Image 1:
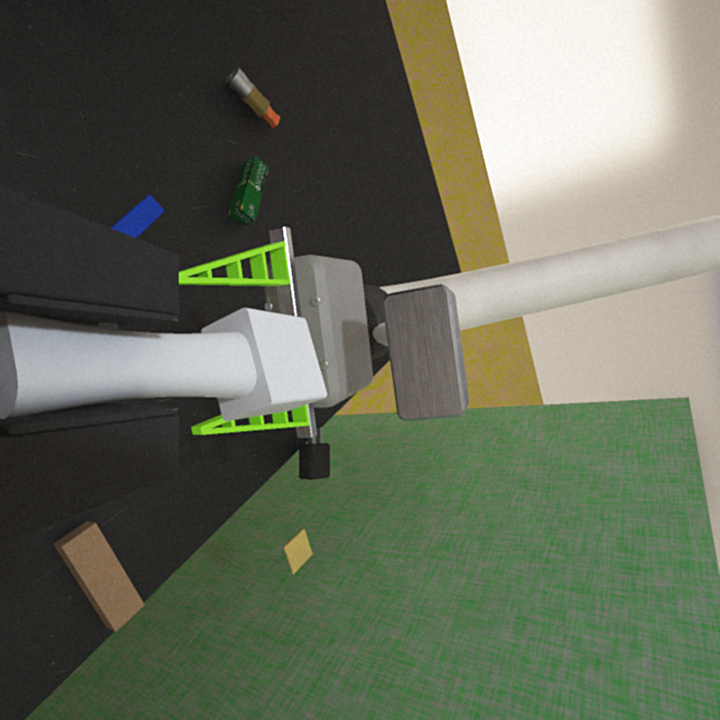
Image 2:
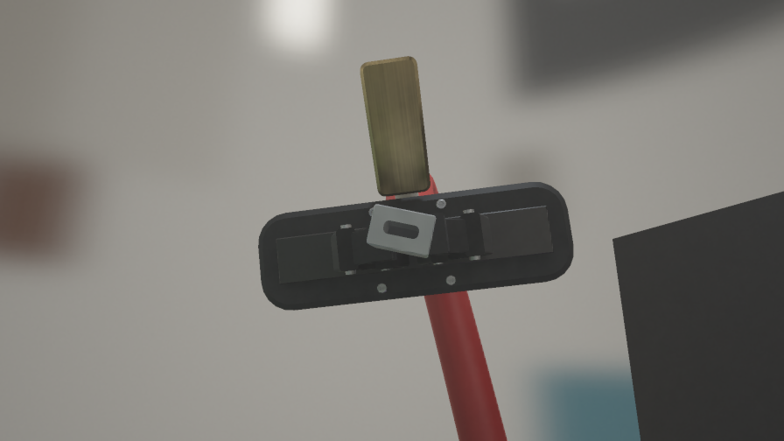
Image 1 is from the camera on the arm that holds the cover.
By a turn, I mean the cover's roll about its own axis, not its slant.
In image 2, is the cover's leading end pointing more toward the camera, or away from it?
toward
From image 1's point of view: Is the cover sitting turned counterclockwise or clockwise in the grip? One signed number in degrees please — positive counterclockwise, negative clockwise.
19
